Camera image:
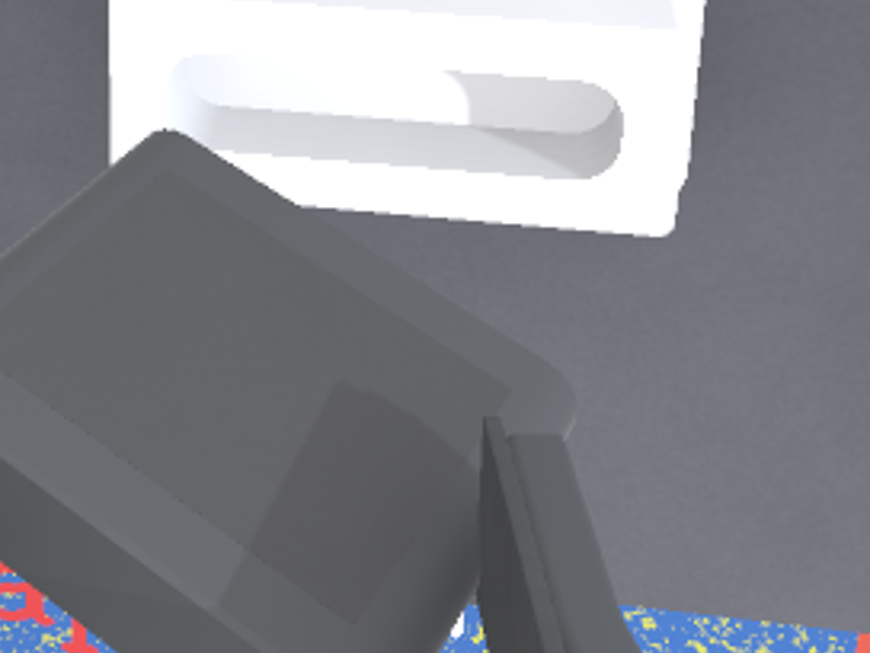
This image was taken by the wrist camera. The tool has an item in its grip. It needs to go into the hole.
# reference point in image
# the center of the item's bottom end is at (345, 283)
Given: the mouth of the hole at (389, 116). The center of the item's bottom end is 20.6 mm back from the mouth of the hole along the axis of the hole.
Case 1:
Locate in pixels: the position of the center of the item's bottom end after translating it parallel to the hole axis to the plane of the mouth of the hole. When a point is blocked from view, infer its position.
(364, 149)
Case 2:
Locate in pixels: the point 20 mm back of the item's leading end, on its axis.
(212, 433)
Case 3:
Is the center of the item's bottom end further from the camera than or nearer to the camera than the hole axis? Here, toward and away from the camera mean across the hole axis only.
further
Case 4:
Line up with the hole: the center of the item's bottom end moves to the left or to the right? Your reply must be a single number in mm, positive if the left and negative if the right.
-2
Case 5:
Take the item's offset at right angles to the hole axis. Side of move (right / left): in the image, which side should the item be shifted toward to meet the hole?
Right
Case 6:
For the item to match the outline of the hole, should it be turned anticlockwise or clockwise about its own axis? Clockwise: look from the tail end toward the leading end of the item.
anticlockwise
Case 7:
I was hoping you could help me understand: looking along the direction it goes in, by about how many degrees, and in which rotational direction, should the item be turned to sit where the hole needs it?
17° counterclockwise
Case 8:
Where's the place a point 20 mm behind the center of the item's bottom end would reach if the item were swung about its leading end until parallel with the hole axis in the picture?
(320, 455)
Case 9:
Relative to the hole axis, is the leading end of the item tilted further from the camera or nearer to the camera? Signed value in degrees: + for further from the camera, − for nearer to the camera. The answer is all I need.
-3
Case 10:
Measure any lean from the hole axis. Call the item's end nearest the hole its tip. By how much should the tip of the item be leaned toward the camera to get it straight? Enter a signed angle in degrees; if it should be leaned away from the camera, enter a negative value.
-3°
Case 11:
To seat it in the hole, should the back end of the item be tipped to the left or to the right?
right
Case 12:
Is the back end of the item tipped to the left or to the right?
left
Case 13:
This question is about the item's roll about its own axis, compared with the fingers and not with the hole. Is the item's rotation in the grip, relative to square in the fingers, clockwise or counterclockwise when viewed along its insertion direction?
Clockwise
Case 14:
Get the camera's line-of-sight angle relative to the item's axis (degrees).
43
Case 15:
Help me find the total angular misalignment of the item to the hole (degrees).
22
